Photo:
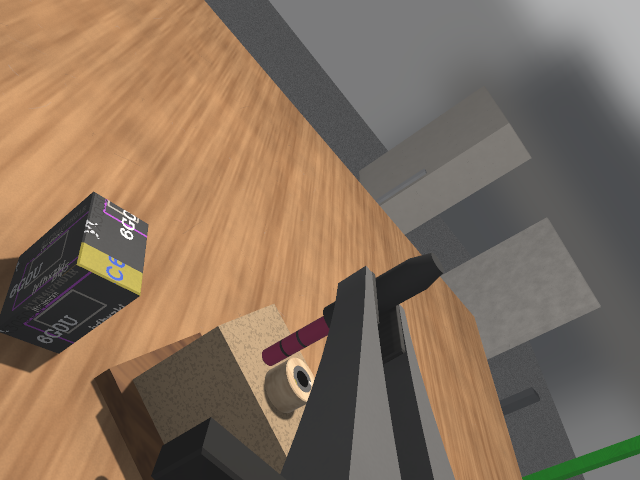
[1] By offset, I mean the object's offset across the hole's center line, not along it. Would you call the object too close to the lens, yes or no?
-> Yes
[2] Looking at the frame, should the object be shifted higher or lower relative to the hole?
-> Lower
